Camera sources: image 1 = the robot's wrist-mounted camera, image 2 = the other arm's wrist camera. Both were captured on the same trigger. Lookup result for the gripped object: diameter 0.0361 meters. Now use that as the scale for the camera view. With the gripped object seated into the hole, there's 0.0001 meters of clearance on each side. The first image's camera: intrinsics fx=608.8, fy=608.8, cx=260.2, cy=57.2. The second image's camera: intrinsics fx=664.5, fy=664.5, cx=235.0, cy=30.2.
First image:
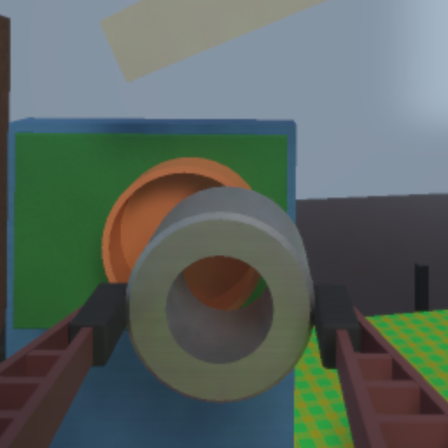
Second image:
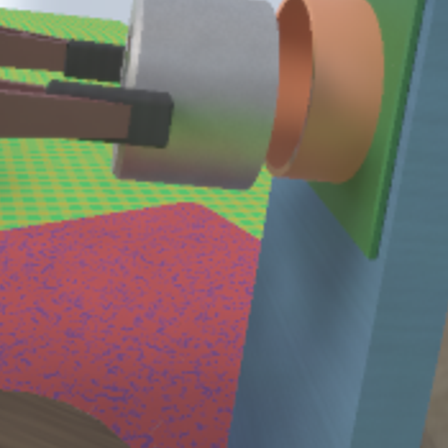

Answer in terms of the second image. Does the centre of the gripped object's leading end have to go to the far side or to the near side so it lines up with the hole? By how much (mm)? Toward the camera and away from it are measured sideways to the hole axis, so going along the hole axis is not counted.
far side, 10.5 mm
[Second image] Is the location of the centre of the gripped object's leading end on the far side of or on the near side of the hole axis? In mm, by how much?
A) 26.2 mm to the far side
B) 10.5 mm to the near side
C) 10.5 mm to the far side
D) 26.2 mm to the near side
B
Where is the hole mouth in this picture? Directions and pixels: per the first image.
(183, 247)
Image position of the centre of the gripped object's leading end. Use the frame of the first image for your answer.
(227, 265)
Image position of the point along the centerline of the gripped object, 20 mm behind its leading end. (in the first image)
(221, 300)
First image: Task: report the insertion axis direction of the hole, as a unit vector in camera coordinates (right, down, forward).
[0.00, 0.00, 1.00]
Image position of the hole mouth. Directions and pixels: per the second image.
(283, 81)
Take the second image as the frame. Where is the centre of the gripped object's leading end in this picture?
(252, 94)
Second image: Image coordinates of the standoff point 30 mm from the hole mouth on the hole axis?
(140, 63)
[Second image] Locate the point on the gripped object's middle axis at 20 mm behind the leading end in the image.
(147, 81)
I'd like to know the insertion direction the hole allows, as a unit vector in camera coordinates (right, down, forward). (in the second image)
[0.97, 0.13, 0.20]
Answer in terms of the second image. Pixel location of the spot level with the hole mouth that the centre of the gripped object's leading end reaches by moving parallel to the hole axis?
(296, 99)
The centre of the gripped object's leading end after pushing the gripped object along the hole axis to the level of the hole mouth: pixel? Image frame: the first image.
(229, 253)
